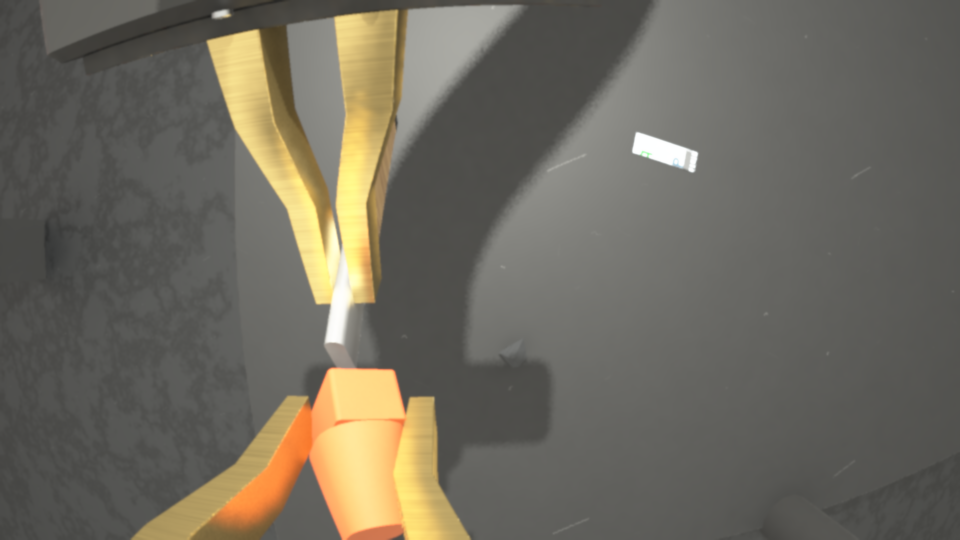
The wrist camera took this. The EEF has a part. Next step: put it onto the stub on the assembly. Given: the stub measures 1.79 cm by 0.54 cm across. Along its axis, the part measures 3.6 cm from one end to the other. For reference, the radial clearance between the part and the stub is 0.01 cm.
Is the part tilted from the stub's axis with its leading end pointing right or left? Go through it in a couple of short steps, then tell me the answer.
Leading end at [347, 398]
30 mm back along its center line: [370, 510]
If it were straight, that would be at [338, 513]
The difference has a component of 31.8 px right
At about 4.32 px/mm, that's 31.8 / 4.32 = 7.4 mm
Its back end leans asin(7.4 / 30) = 14° that way, so its leading end points left
Answer: Left
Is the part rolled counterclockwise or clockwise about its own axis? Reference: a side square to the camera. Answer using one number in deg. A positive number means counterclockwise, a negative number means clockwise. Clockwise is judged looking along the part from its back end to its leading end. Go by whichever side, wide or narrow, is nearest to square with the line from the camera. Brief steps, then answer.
Across its leading end, its midline runs from [316, 398] to [377, 398]
Square to the camera, that would run from [316, 403] to [379, 393]
So it's rolled about 19° clockwise
Answer: -19
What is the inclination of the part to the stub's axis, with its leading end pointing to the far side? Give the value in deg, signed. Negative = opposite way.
7
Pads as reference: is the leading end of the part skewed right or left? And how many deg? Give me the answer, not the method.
Left, 16°
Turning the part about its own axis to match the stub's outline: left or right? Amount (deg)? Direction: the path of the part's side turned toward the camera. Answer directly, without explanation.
Left, 30°
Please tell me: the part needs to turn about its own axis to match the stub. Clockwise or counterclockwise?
Counterclockwise
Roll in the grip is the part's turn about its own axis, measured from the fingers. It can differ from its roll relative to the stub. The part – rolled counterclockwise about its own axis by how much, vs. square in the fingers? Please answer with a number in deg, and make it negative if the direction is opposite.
-29
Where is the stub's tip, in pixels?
[340, 358]
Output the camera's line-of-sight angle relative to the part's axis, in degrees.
62°
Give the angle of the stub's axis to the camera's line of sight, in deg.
63°
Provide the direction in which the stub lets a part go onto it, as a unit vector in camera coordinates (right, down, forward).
[-0.03, -0.78, 0.62]
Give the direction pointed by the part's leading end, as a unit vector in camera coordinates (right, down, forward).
[-0.30, -0.72, 0.62]
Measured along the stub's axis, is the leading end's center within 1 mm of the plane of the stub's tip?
No
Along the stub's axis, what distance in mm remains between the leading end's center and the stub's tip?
11.7 mm
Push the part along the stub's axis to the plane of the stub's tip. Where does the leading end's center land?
[352, 358]
